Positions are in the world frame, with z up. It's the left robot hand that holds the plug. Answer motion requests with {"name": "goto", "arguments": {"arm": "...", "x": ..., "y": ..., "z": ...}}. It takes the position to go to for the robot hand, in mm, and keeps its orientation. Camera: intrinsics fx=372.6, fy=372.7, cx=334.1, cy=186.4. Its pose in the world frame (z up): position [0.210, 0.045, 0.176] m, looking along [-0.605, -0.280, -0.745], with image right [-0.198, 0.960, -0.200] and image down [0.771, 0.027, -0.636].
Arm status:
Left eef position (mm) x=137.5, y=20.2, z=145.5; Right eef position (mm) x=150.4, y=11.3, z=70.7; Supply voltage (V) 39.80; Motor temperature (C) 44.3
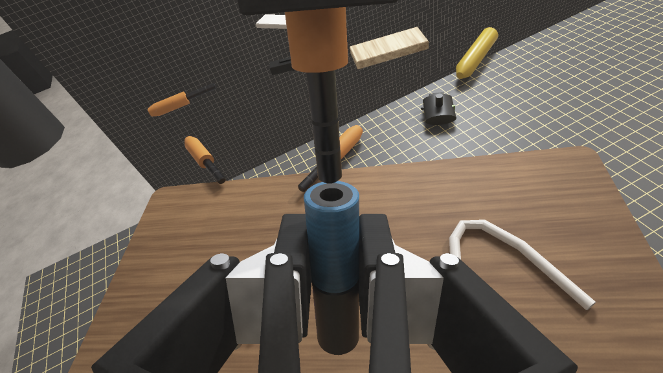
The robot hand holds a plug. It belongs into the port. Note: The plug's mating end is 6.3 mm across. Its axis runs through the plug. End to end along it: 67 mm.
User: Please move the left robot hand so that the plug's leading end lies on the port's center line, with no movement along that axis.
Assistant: {"name": "goto", "arguments": {"arm": "left", "x": 135.4, "y": 19.7, "z": 144.8}}
